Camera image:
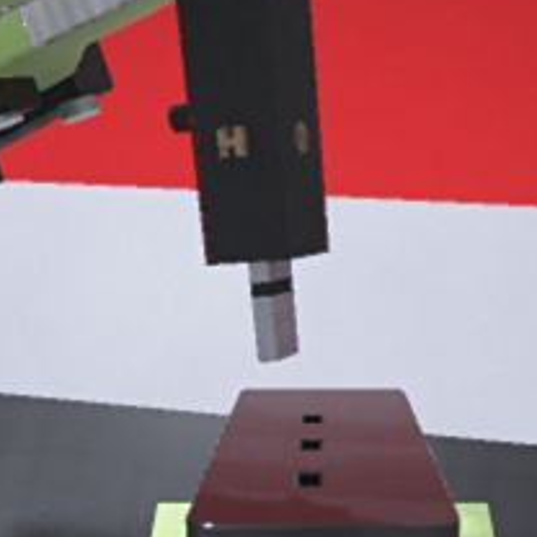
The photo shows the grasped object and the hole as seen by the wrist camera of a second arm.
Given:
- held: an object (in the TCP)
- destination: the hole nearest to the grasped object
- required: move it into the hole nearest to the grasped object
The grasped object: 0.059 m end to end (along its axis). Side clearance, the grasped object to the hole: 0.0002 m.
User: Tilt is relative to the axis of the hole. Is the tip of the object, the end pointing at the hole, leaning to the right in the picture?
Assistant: Yes
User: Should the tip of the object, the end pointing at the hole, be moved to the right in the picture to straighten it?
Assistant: No
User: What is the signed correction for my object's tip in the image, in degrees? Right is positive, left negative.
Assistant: -5°
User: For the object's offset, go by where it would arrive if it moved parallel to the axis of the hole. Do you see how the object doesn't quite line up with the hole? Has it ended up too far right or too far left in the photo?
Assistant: It's ended up too far left.
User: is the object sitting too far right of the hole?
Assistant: no
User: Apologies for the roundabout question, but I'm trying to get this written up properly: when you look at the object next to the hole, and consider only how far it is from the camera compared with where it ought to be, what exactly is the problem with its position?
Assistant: It's too close to the camera
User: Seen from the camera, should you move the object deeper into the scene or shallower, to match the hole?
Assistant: Deeper
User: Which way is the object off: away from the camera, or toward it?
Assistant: toward
